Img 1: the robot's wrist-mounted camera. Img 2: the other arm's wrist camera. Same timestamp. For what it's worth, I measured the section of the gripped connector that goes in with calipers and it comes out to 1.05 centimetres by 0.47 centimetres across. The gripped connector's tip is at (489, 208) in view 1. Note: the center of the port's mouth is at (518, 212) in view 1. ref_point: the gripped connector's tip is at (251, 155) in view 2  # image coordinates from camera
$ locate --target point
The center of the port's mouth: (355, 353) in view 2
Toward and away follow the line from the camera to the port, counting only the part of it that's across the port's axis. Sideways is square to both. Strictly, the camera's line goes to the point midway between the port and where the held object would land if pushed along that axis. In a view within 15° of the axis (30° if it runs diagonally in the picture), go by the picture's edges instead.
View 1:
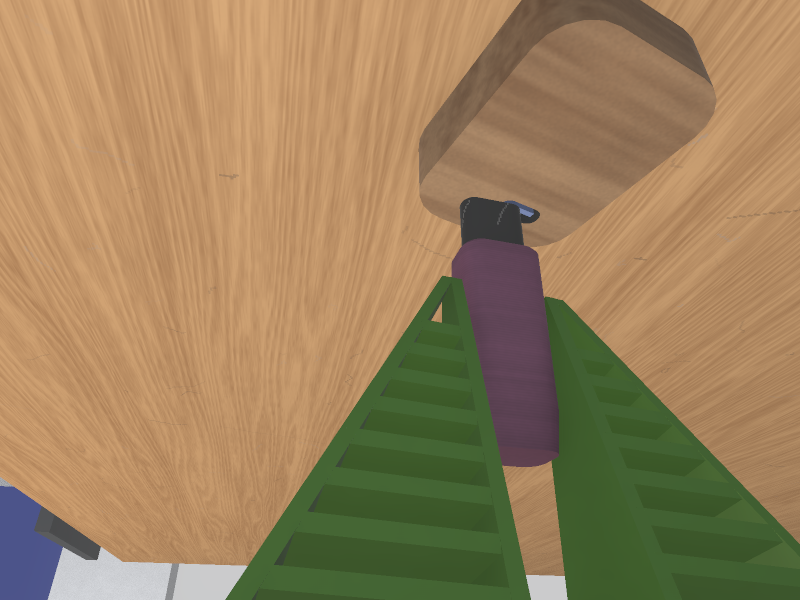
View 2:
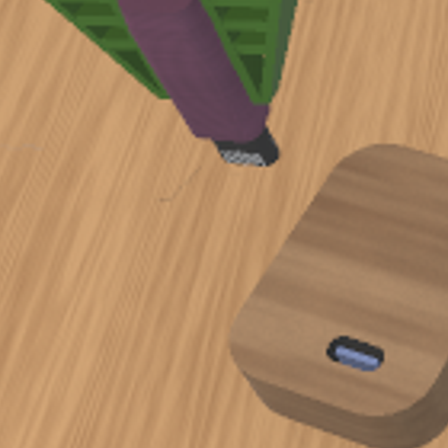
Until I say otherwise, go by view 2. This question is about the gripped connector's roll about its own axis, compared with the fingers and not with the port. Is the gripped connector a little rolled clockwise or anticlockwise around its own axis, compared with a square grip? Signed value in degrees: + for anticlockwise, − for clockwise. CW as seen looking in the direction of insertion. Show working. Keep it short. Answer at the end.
Across its tip, its midline runs from (223, 153) to (279, 157)
Square in the fingers, that would run from (223, 152) to (279, 157)
So it's rolled about 0°
Final answer: 0
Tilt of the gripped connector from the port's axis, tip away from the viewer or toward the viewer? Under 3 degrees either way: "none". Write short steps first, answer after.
Tip at (251, 155)
30 mm back along its center line: (189, 44)
If it were straight, that would be at (190, 39)
The difference has a component of 3.2 px toward the viewer
At about 4.43 px/mm, that's 3.2 / 4.43 = 0.7 mm
Its back end leans asin(0.7 / 30) = 1° that way, so its tip points away from the viewer
Final answer: none
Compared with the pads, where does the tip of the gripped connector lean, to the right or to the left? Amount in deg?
left, 3 degrees
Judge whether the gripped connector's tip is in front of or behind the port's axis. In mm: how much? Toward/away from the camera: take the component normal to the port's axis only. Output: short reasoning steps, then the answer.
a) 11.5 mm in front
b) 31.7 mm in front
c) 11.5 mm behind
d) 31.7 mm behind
View 2: tip at (251, 155), port at (355, 353)
View 1: tip at (489, 208), port at (518, 212)
Let g be the gap along the axis, d the offset away from view 2's camera, and s the offset to the right in view 2
s ≈ 0.4 mm
In view 2 it looks 39.8 mm out along the axis: 0.56 g + 0.83 d = 39.8
In view 1 it looks -1.5 mm out along the axis: 0.77 g - 0.63 d - 0.1 s = -1.5
Solving: g = 24.1 mm, d = 31.7 mm
Final answer: d
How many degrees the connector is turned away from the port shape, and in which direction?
14° counterclockwise
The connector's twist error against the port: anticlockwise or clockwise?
The twist error is anticlockwise.
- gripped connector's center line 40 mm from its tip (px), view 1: (509, 438)
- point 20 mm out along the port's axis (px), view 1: (527, 283)
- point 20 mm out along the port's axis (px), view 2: (324, 295)
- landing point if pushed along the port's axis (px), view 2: (292, 232)
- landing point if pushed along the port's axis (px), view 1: (480, 112)
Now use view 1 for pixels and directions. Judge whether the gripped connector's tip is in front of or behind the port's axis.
in front
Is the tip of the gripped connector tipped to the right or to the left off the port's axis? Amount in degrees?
right, 1 degree
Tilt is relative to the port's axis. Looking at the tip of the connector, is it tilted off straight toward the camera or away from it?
Toward
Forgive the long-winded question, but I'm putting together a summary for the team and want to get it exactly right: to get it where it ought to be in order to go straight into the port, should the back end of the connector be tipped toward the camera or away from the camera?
Toward
